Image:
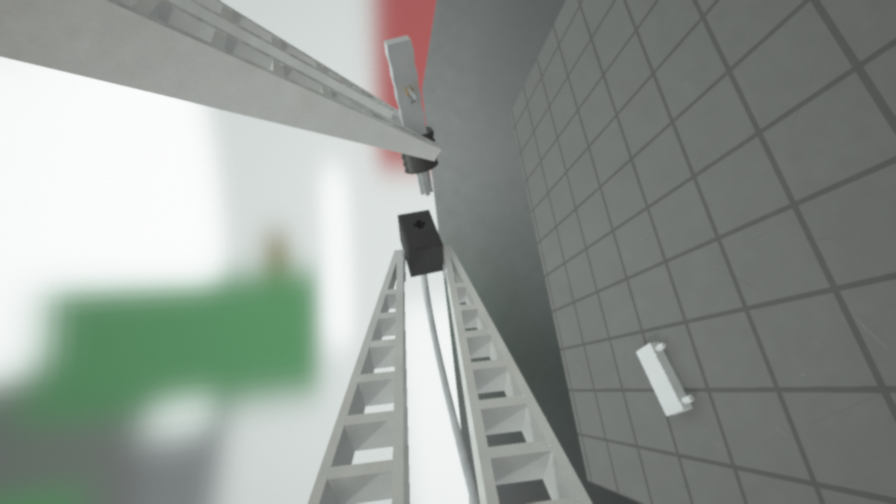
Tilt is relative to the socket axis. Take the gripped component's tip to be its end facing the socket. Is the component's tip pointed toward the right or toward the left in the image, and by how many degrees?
Toward the right, 7°
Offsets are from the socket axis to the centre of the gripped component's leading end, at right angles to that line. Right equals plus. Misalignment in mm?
3.3 mm
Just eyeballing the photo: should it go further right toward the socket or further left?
It should go further left.
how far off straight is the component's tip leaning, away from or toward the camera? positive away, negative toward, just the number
+2°
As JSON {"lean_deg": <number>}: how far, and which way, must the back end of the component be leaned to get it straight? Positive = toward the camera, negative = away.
{"lean_deg": -2}
